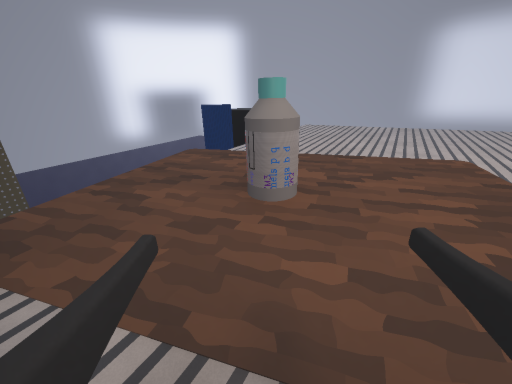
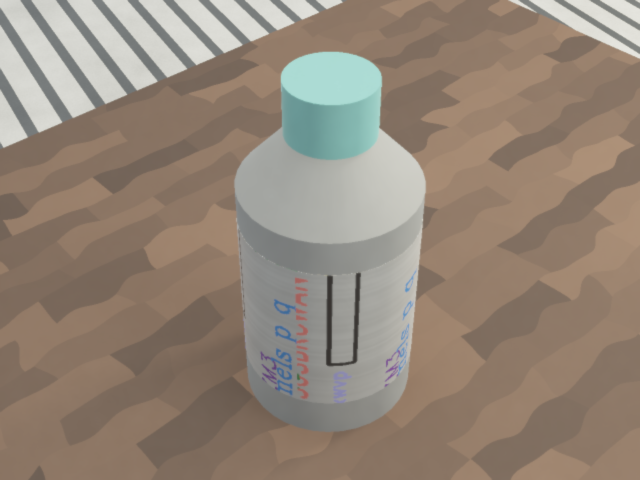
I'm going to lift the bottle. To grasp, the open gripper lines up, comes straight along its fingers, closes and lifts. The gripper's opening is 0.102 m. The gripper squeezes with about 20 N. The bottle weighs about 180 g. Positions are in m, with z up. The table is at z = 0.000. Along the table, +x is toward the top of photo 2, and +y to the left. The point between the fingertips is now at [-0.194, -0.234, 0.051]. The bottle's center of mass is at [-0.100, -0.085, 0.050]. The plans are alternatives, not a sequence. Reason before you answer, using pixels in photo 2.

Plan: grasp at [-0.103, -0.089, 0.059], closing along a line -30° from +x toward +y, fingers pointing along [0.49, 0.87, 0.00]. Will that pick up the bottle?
Open fingertips: [254, 351] and [410, 165]
Their height above the table: 0.059 m
Way in: clear.
The fingers overlap it by 0.025 m from their tips.
Width at the pads: 0.056 m
Once gripped, the pads press on it about 5° from head-on.
Weight: about 180 g
Center of mass: [329, 264]
The pads can hold that.
Answer: Yes

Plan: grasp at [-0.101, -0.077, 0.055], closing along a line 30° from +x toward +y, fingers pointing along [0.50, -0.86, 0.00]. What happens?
Open fingertips: [233, 172] and [391, 358]
Their height above the table: 0.055 m
Way in: clear.
The fingers overlap it by 0.021 m from their tips.
Width at the pads: 0.054 m
Once gripped, the pads press on it about 15° from head-on.
Weight: about 180 g
Center of mass: [329, 264]
The pads can hold that.
Answer: It's held firmly, and lifts cleanly.

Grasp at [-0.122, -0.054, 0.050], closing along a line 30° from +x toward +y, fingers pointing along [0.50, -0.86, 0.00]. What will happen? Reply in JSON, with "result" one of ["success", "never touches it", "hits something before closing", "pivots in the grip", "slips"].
Open fingertips: [163, 219] and [311, 425]
Their height above the table: 0.050 m
Way in: clear.
Between the pads: nothing. They close 0.009 m short of it.
Answer: {"result": "never touches it"}

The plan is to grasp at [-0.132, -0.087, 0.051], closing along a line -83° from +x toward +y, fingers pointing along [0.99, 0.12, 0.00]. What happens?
Open fingertips: [165, 346] and [502, 318]
Their height above the table: 0.051 m
Way in: clear.
Between the pads: nothing. They close 0.003 m short of it.
Answer: The fingers miss it, and close on air.

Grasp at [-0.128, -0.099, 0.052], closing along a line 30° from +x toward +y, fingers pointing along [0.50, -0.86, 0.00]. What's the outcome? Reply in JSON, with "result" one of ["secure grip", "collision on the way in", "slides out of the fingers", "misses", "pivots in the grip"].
Open fingertips: [293, 227] and [478, 440]
Their height above the table: 0.052 m
Way in: a finger hits the bottle at [245, 238].
Answer: {"result": "collision on the way in"}

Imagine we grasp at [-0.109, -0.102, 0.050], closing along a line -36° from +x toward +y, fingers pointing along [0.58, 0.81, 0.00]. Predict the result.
Open fingertips: [285, 384] and [461, 203]
Their height above the table: 0.050 m
Way in: clear.
The fingers overlap it by 0.010 m from their tips.
They meet a corner or a slope.
That's too steep for friction to hold.
Answer: It slips out as the fingers close.

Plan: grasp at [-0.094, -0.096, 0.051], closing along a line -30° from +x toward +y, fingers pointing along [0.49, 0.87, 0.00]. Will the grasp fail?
Open fingertips: [281, 349] and [426, 169]
Their height above the table: 0.051 m
Way in: clear.
The fingers overlap it by 0.023 m from their tips.
Width at the pads: 0.055 m
Once gripped, the pads press on it about 15° from head-on.
Weight: about 180 g
Center of mass: [329, 264]
The pads can hold that.
Answer: No

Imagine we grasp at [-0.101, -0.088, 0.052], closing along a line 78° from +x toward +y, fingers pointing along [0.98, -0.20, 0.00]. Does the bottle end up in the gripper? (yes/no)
Open fingertips: [189, 240] and [498, 284]
Their height above the table: 0.052 m
Way in: clear.
The fingers overlap it by 0.029 m from their tips.
Width at the pads: 0.056 m
Once gripped, the pads press on it head-on.
Weight: about 180 g
Center of mass: [329, 264]
The pads can hold that.
Answer: yes
